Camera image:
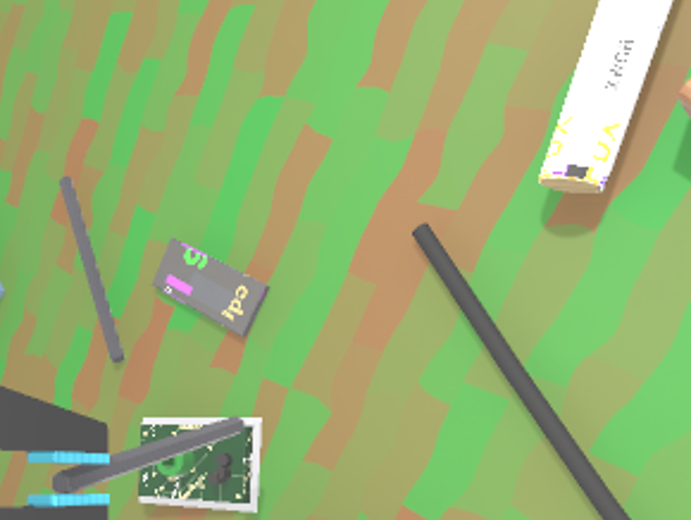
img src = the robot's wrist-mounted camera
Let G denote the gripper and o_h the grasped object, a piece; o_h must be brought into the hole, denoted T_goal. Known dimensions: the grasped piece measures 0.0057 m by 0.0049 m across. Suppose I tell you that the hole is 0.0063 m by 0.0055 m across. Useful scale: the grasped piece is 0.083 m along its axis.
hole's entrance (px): (168, 460)
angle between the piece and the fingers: 13.6°
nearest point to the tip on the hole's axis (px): (146, 459)
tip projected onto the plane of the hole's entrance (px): (257, 427)
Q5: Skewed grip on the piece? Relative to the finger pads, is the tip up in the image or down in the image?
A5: up
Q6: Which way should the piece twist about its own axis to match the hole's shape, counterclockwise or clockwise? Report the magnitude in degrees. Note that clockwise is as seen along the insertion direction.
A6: Hard to tell from this view: somewhere between 32.0° clockwise and 8.0° counterclockwise. A closer look or another angle would help.
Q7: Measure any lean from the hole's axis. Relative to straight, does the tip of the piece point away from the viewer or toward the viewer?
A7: away
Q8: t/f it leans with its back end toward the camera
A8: true
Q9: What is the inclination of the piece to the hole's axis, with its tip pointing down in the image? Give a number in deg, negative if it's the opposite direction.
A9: -12.1
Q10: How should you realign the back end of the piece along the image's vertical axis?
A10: Tilt it up
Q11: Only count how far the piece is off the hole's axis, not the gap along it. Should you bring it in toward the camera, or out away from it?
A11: Out away from it
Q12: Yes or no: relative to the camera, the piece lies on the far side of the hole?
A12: No
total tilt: 12.3°
